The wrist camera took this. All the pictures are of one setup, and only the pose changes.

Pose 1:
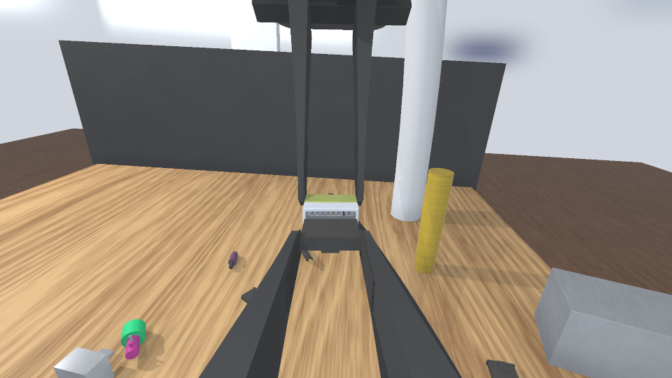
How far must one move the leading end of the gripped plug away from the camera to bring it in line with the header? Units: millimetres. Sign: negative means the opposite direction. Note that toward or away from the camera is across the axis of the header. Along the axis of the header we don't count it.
0.0
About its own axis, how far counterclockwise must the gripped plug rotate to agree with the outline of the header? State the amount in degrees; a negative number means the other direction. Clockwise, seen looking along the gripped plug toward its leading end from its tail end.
0
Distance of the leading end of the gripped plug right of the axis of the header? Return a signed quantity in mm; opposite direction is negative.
0.0
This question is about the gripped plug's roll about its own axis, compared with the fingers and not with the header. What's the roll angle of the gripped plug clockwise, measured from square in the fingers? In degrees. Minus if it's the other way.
0
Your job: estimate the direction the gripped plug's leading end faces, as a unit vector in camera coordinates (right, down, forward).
[-0.03, -0.28, 0.96]
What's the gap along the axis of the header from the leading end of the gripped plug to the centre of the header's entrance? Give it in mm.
8.5 mm

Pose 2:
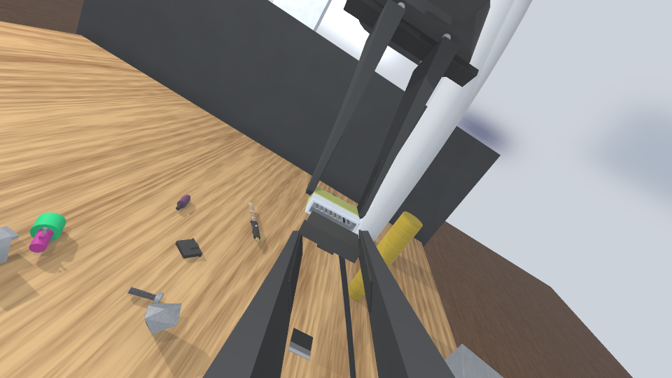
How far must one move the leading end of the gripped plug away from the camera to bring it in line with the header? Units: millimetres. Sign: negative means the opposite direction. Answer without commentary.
0.0
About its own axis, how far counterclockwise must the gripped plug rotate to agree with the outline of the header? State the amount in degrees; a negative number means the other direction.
-1
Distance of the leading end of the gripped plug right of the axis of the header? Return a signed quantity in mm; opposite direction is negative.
0.0
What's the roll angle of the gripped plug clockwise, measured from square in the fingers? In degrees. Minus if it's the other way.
28
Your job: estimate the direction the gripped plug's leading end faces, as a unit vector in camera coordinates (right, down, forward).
[0.05, -0.16, 0.99]
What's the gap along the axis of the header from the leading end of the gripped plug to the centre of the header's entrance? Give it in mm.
11.3 mm

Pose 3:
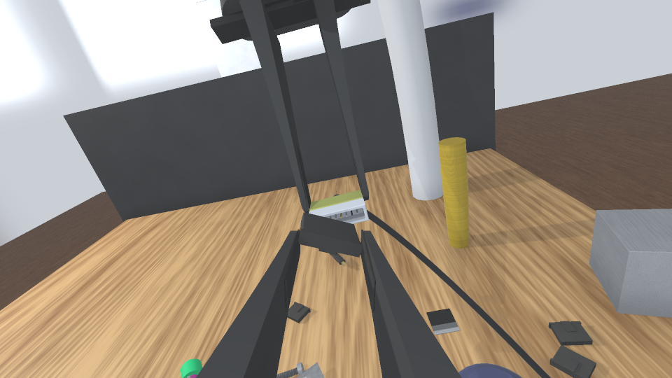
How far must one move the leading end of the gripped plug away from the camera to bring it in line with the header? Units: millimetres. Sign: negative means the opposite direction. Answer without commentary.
-0.9
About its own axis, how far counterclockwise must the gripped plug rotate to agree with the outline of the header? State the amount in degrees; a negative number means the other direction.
31
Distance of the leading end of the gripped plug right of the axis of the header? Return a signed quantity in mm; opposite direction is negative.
-4.8
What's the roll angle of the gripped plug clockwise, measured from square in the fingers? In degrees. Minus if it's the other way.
16
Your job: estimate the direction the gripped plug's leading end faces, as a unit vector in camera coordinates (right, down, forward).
[-0.09, -0.30, 0.95]
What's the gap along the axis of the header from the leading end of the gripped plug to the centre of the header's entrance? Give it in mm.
1.9 mm

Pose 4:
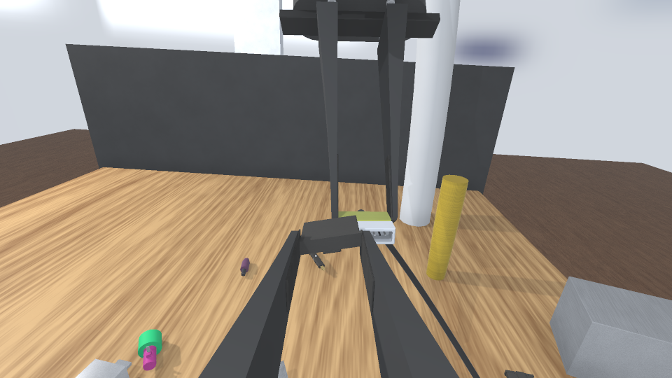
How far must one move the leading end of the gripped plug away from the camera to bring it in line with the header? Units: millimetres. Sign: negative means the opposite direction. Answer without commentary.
10.4
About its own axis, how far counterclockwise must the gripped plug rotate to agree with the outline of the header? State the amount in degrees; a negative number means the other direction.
-9
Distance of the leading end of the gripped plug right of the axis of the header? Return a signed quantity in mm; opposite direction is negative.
-15.3
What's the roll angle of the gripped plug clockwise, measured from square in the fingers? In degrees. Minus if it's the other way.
-9
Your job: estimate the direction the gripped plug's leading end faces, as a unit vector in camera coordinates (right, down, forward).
[-0.03, -0.28, 0.96]
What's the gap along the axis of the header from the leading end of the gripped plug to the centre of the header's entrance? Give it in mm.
4.0 mm
